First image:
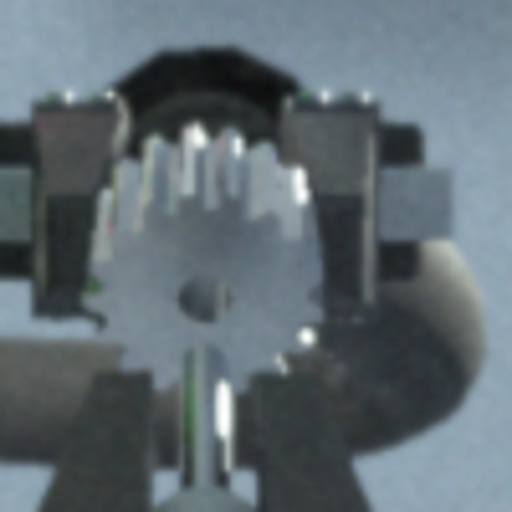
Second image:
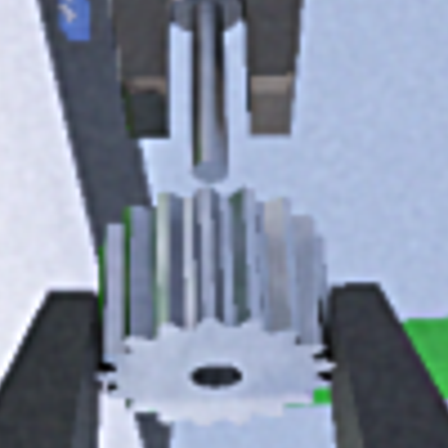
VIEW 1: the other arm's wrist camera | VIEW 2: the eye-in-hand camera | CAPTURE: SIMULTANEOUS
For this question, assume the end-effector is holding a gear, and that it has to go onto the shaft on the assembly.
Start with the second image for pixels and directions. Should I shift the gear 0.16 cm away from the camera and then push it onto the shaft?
Not yet. That move goes the wrong way. Shift the gear 0.16 cm towards the camera. Then guide it straight on.
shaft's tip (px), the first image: (204,362)
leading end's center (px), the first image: (204,299)
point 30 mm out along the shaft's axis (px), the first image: (204,242)
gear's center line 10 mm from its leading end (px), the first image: (205,260)
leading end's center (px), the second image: (211,249)
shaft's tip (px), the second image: (210,172)
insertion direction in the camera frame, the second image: [-0.02, -0.81, 0.59]
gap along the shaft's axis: 1.21 cm
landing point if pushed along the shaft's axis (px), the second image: (210,179)
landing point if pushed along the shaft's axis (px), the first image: (204,351)

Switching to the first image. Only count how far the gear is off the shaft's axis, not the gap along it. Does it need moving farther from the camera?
Yes.

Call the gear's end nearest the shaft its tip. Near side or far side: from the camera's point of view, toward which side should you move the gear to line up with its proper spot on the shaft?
Far side
